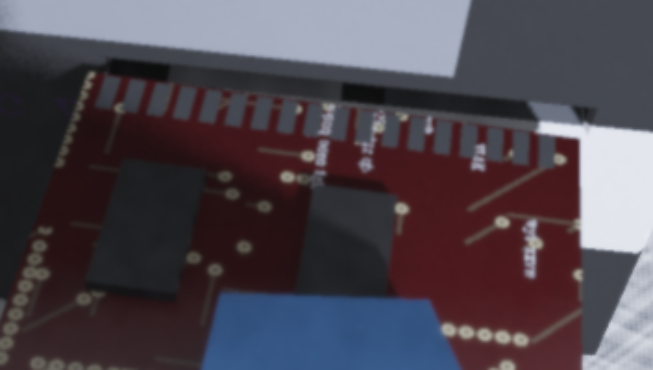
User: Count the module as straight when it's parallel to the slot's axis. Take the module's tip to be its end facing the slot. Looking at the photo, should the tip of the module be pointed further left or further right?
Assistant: It should be pointed further left.

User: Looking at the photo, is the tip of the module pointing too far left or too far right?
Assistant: It's pointing too far right.

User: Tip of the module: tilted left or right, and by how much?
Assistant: Right by 4°

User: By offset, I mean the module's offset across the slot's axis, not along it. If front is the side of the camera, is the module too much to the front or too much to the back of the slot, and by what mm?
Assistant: Too much to the front, 1.2 mm.

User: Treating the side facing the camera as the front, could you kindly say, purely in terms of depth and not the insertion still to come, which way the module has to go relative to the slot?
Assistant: Toward the back

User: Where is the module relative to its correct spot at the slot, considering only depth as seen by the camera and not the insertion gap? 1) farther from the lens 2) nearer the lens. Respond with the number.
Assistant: 2

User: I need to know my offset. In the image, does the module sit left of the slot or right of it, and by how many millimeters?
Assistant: Left of it, 1.1 mm

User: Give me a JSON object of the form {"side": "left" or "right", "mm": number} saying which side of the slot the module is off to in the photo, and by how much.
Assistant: {"side": "left", "mm": 1.1}

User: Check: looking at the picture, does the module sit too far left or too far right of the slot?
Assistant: Too far left
